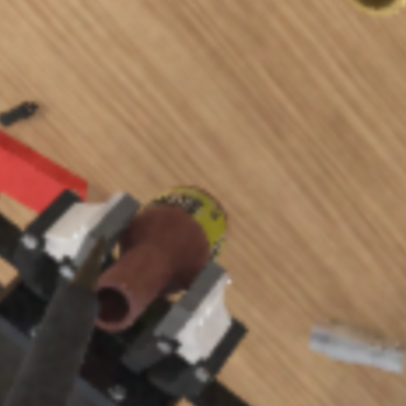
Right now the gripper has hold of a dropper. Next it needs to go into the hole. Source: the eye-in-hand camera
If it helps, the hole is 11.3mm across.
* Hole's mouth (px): (110,305)
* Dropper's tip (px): (102,237)
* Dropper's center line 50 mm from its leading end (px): (58,347)
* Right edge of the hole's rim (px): (129,306)
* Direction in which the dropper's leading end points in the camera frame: [-0.01, -0.46, 0.89]
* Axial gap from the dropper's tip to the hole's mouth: 27.4 mm
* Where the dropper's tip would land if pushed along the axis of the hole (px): (138,208)
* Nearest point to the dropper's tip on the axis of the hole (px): (72,344)

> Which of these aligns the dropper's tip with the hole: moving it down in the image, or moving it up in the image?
Down

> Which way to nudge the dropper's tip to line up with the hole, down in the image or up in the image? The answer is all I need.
Down

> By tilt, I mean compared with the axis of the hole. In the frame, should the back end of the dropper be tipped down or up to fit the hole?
up

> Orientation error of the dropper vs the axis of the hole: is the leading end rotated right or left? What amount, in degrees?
Left, 10°

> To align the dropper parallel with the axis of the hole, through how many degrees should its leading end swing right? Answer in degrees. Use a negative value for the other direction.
10

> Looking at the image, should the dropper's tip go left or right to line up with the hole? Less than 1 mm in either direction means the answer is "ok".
Left

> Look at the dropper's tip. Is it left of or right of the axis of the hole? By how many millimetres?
Right, 9.8 mm
